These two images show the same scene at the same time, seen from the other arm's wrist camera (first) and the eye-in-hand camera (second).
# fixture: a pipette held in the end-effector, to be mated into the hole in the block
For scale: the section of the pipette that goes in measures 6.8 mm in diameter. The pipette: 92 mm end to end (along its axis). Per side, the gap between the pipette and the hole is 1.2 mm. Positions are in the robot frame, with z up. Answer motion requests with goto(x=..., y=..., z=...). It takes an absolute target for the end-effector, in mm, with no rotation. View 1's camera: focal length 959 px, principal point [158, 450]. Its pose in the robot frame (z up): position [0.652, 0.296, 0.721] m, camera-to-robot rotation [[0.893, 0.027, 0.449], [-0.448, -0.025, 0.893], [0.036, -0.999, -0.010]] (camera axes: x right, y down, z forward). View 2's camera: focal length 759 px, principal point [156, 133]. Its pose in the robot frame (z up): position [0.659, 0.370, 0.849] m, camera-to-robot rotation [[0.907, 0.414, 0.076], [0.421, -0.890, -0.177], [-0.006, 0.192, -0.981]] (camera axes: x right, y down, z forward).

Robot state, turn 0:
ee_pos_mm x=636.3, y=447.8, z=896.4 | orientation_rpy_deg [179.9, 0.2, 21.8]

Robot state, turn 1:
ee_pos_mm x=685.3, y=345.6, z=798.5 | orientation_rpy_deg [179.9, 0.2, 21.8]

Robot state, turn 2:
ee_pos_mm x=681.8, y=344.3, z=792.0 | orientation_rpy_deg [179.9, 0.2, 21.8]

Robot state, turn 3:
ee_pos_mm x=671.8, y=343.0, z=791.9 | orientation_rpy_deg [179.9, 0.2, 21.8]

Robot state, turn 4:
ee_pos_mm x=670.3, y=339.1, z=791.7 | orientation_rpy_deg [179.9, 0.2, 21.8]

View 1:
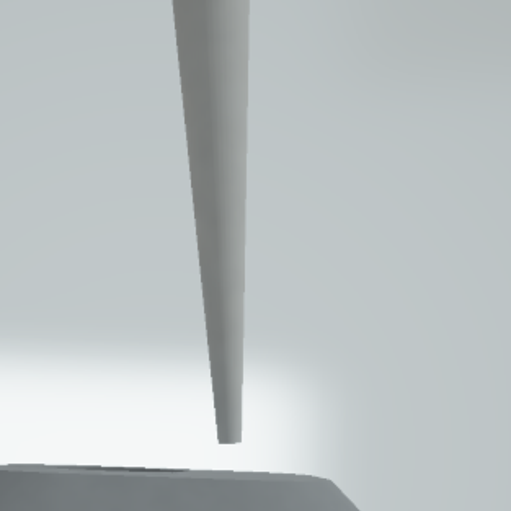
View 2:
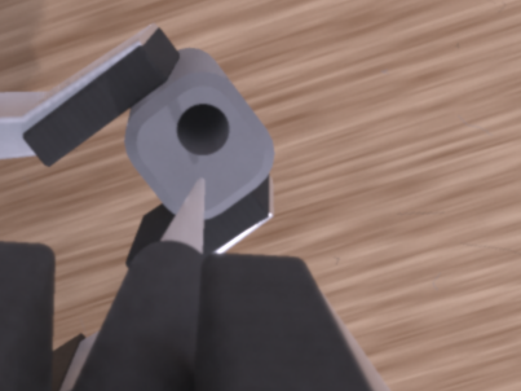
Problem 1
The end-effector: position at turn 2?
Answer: x=681.8, y=344.3, z=792.0
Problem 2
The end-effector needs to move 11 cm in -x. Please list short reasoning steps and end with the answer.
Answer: Now at x=670.3, y=339.1, z=791.7
Move by x=-110.0, y=0.0, z=0.0
x: 670.3 - 110.0 = 560.3
y: 339.1 + 0.0 = 339.1
z: 791.7 + 0.0 = 791.7
Final answer: goto(x=560.3, y=339.1, z=791.7)
